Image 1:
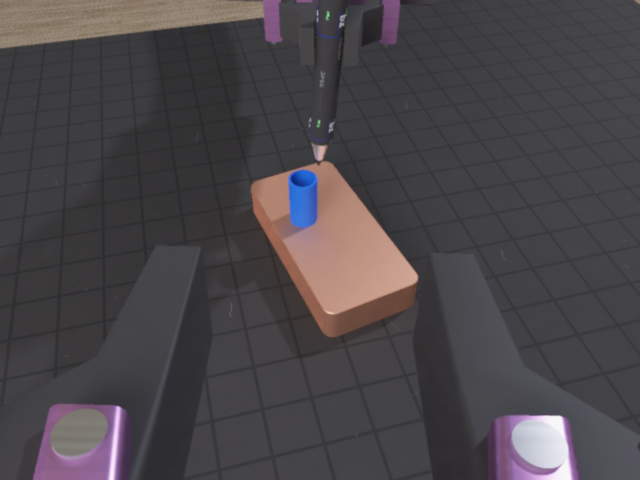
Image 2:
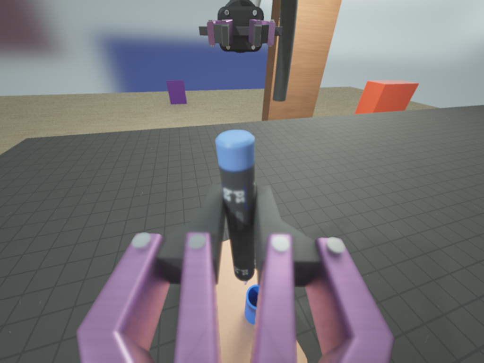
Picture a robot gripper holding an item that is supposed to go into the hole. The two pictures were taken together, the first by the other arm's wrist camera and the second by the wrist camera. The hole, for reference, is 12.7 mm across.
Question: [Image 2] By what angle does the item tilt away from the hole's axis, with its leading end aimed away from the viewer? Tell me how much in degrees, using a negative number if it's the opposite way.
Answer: 1
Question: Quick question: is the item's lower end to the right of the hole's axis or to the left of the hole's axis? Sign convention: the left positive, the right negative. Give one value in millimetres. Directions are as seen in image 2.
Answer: 9
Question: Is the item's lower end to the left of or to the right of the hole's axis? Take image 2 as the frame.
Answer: left
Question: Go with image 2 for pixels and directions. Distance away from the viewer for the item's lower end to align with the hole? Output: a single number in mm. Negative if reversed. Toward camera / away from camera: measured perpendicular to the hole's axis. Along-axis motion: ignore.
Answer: -1
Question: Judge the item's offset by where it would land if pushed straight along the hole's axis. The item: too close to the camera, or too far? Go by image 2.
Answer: Too far
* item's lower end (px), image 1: (318, 164)
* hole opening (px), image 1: (302, 178)
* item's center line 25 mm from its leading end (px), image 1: (322, 123)
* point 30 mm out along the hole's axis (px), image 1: (301, 131)
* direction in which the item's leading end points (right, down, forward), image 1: [-0.07, 0.69, 0.72]
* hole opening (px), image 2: (257, 296)
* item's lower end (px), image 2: (245, 283)
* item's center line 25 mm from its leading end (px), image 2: (243, 262)
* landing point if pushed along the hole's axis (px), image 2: (244, 292)
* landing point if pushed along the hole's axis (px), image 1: (318, 182)
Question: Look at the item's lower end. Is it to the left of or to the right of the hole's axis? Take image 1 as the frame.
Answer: right
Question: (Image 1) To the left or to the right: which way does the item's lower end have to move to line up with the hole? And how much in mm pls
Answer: 8 mm left
